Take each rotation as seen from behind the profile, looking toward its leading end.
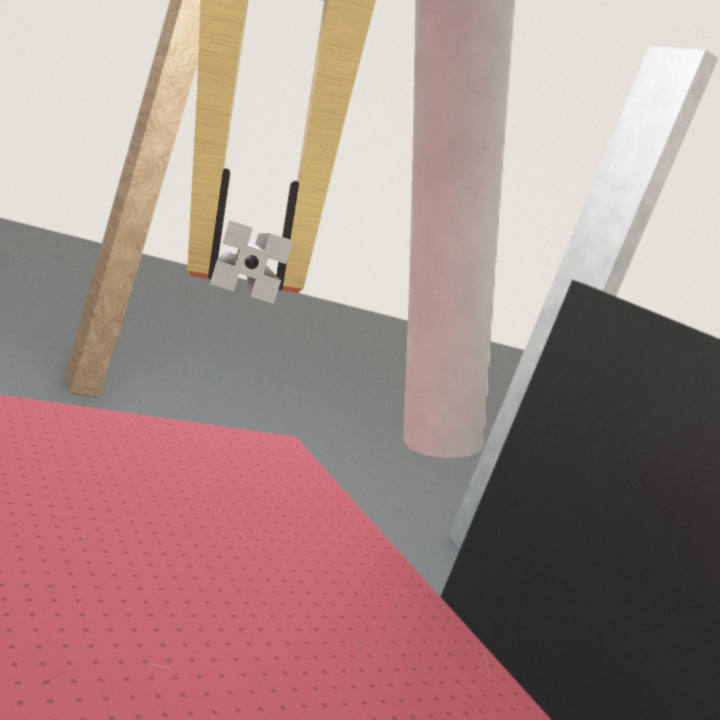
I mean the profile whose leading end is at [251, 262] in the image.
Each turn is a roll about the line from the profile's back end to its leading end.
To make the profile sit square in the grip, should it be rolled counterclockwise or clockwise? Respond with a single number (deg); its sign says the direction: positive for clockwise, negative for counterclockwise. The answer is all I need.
9
